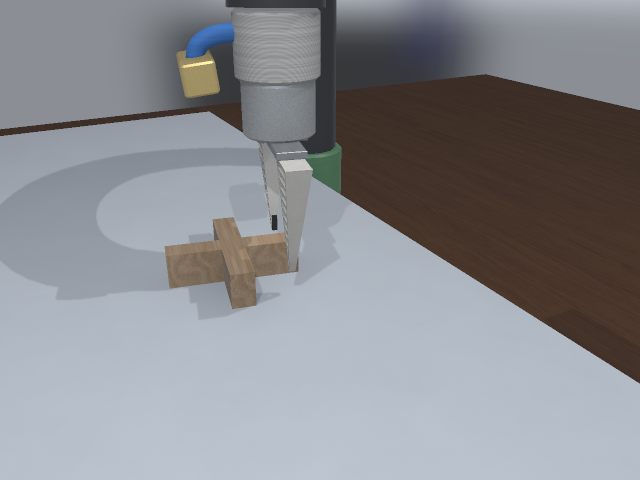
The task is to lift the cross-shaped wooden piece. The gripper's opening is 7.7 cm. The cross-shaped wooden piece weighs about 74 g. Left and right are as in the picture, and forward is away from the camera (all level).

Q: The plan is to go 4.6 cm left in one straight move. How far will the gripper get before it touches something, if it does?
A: About 3.1 cm
